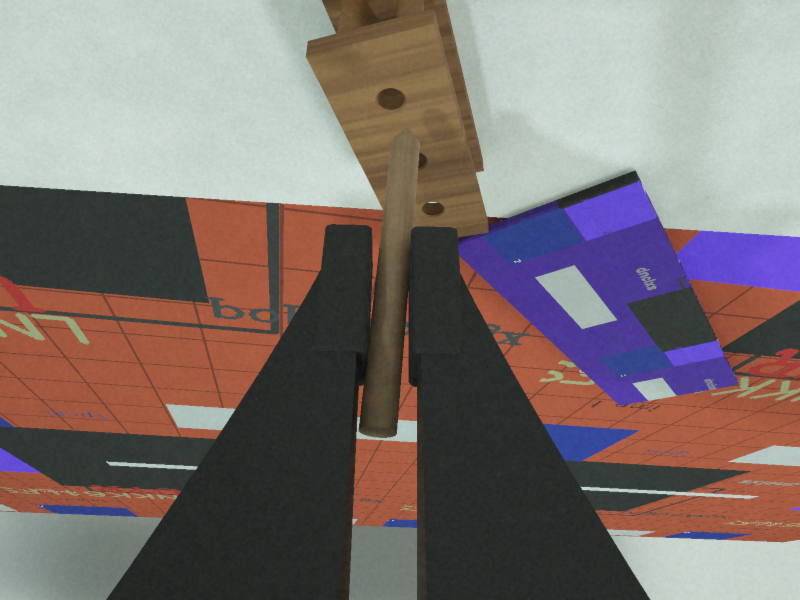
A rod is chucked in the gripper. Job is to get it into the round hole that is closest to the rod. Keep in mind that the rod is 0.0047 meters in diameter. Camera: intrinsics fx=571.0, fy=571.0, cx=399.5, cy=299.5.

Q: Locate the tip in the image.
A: (406, 131)

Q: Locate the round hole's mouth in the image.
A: (390, 100)

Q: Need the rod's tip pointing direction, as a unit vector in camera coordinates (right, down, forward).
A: [0.08, -0.87, 0.49]

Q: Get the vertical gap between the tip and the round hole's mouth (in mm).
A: 12.3

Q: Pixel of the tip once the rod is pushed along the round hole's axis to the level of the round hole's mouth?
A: (407, 81)

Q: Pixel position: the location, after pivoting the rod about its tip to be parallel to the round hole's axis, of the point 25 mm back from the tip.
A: (405, 257)

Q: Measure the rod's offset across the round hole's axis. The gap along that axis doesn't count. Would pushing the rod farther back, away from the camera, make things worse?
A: No

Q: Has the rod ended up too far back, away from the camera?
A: No

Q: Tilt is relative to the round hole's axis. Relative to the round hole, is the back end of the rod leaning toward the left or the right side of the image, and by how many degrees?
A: Toward the left side, 4 degrees

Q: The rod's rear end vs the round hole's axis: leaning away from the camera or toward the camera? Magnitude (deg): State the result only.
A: 0 degrees

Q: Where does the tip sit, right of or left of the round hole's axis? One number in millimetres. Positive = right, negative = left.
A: 2.9

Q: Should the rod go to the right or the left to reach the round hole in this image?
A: The left
